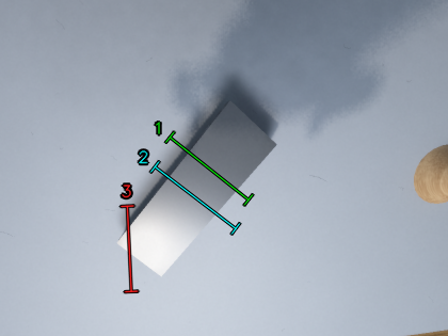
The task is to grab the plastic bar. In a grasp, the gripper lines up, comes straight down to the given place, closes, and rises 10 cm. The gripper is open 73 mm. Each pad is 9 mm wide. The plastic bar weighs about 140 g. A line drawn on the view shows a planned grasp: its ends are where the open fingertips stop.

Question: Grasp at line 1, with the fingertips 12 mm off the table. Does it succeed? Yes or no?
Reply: Yes
